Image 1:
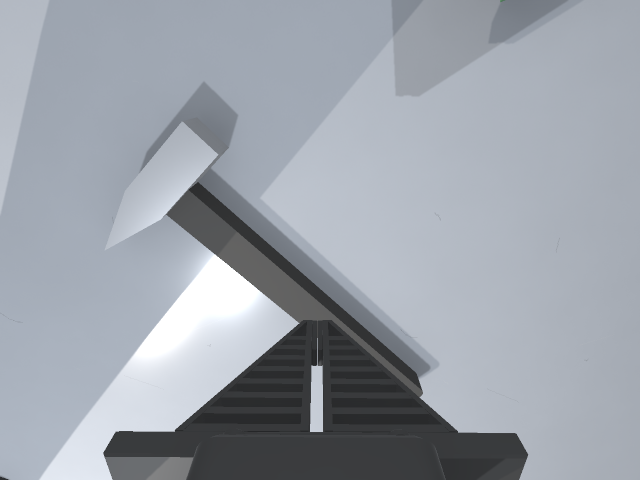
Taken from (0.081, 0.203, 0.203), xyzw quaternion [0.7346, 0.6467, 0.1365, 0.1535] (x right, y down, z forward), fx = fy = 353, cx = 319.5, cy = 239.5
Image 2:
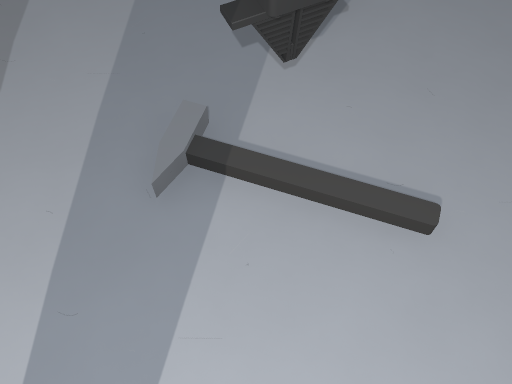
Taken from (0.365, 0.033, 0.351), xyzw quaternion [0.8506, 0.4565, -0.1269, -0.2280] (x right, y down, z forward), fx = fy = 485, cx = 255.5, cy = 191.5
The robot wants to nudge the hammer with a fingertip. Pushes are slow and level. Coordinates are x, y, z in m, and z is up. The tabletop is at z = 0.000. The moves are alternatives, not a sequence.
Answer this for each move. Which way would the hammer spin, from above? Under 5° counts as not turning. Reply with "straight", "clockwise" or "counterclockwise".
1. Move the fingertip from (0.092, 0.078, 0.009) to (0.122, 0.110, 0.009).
straight
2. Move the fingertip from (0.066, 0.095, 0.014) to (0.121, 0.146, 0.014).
clockwise
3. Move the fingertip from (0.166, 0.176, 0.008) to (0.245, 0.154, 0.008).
clockwise
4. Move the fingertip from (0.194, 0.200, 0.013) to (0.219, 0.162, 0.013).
clockwise
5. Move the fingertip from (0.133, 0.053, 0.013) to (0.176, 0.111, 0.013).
counterclockwise
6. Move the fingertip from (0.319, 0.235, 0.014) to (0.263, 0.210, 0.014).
straight
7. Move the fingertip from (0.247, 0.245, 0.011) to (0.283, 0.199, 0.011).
clockwise
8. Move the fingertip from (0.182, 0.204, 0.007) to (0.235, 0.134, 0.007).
clockwise
